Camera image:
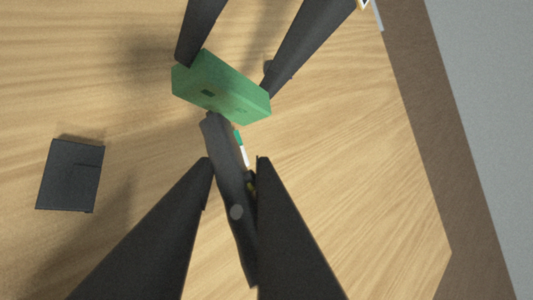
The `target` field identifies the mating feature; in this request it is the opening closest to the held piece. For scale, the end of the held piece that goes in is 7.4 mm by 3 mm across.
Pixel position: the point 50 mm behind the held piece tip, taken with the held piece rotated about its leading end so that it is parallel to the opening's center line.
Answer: (221, 227)
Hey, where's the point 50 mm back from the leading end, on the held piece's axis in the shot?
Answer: (246, 214)
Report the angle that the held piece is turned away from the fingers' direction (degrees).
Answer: 35°
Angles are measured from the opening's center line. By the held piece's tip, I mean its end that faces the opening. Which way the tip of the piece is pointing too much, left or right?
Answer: It points too much to the left.
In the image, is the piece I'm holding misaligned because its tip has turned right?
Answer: No
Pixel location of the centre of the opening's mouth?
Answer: (208, 93)
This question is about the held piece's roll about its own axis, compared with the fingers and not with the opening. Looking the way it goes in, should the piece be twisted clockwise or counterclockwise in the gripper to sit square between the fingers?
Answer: It should be twisted clockwise in the gripper.
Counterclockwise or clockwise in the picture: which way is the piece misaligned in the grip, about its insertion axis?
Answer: counterclockwise
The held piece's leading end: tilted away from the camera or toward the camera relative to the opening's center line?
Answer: away
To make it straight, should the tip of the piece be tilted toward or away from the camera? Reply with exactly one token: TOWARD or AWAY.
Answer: TOWARD
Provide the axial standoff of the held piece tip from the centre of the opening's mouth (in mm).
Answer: 12 mm
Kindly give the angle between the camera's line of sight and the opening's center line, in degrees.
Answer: 60°
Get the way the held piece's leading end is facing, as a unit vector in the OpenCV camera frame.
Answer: [-0.34, -0.79, 0.50]
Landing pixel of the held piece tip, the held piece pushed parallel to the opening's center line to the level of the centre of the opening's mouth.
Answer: (209, 92)
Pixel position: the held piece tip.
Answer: (211, 114)
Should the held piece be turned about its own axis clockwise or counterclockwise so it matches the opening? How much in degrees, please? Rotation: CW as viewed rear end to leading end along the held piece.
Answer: Unclear from this view: probably between 13° clockwise and 15° counterclockwise. A closer look or another angle would help.
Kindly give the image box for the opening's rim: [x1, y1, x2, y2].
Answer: [199, 88, 216, 97]
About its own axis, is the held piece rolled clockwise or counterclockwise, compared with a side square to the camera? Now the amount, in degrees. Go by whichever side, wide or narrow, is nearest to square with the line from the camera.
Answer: Unclear from this view: somewhere between 19° counterclockwise and 48° counterclockwise. I'd look again from closer, or from another side.
